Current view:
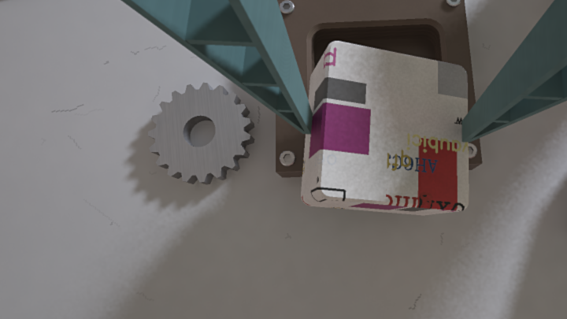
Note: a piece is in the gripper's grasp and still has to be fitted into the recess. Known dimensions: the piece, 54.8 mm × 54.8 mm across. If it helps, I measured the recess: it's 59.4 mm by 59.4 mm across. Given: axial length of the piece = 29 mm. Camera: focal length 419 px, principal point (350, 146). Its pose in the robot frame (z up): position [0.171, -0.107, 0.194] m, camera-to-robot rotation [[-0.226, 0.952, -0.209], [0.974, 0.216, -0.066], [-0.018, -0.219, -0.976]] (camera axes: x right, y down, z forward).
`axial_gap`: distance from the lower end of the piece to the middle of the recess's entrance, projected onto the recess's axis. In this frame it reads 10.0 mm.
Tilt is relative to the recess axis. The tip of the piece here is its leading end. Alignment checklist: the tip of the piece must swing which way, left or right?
right
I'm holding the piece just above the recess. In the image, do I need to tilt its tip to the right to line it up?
Yes
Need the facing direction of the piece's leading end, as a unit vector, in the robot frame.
[0.07, -0.31, -0.95]
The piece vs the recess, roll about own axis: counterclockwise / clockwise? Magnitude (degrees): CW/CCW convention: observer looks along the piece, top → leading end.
Clockwise, 5°
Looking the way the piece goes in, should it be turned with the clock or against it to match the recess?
Against it
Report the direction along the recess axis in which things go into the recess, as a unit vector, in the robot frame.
[0.00, 0.00, -1.00]
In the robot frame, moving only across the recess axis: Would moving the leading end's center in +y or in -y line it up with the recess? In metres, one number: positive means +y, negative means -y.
-0.0028
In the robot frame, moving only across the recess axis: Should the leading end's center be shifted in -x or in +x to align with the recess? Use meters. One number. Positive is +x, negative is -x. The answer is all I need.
-0.0291
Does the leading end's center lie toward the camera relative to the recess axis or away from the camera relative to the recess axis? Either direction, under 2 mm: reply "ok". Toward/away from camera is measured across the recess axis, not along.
Toward
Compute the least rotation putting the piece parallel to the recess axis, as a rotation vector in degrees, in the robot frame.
[18, 4, 0]
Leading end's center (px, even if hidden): (371, 143)
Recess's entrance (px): (378, 85)
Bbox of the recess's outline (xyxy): [310, 21, 451, 153]
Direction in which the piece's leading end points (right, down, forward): [-0.30, 0.21, 0.93]
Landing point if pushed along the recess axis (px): (370, 148)
